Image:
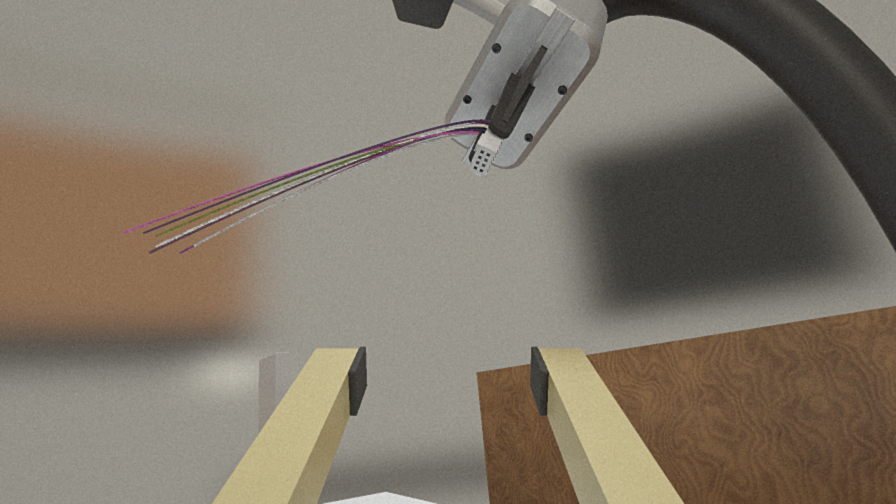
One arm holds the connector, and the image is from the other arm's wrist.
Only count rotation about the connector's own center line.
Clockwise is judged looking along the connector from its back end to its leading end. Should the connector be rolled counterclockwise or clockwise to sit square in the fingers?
Counterclockwise
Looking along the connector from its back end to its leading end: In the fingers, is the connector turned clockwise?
Yes
